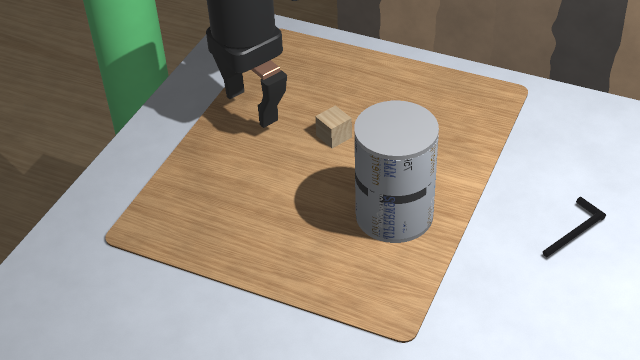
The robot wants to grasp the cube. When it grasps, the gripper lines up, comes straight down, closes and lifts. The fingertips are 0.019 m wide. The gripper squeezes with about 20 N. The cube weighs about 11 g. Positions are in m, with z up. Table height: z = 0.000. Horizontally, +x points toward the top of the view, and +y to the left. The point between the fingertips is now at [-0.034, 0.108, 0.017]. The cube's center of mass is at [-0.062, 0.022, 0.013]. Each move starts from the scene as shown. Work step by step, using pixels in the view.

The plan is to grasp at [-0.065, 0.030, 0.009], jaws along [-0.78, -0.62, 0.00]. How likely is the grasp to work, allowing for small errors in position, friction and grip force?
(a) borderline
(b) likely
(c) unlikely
Open fingertips: [310, 119] and [342, 145]
Their height above the table: 0.009 m
Way in: clear.
The fingers overlap it by 0.017 m from their tips.
Width at the pads: 0.026 m
Once gripped, the pads press on it head-on.
Weight: about 11 g
Center of mass: [333, 126], 0.008 m horizontally from the middle of where it's gripped
The pads can hold that.
Answer: b

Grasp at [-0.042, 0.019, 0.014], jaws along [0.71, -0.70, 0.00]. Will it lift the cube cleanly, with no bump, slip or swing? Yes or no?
Open fingertips: [318, 126] and [354, 101]
Their height above the table: 0.014 m
Way in: a finger hits the cube at [324, 121].
Answer: No

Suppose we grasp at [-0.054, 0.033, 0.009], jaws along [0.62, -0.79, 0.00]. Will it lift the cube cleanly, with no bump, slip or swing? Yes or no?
Open fingertips: [303, 135] and [343, 113]
Their height above the table: 0.009 m
Way in: clear.
The fingers overlap it by 0.017 m from their tips.
Width at the pads: 0.026 m
Once gripped, the pads press on it head-on.
Weight: about 11 g
Center of mass: [333, 126], 0.010 m horizontally from the middle of where it's gripped
The pads can hold that.
Answer: Yes

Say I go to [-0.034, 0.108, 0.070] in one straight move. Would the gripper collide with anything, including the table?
Path of the gripper's tip: [252, 108] to [247, 68]
Height above the table: 0.017 m to 0.070 m
Nothing is in the way.
Answer: No

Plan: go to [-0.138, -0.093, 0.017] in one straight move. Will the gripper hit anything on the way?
Path of the gripper's tip: [252, 108] to [453, 171]
Height above the table: 0.017 m to 0.017 m
After 0.066 m, a finger hits the cube at [331, 129].
Answer: Yes.

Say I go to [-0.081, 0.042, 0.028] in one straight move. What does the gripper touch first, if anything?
Path of the gripper's tip: [252, 108] to [313, 128]
Height above the table: 0.017 m to 0.028 m
Nothing is in the way.
Answer: Nothing

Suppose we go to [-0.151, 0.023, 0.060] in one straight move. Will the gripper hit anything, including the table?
Path of the gripper's tip: [252, 108] to [332, 151]
Height above the table: 0.017 m to 0.060 m
After 0.122 m, a finger hits the can at [357, 117].
Answer: Yes

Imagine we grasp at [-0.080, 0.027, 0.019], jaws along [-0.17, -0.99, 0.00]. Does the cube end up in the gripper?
Open fingertips: [302, 132] and [355, 136]
Their height above the table: 0.019 m
Way in: clear.
The fingers overlap it by 0.008 m from their tips.
They meet a corner or a slope.
That's too steep for friction to hold.
Answer: No.
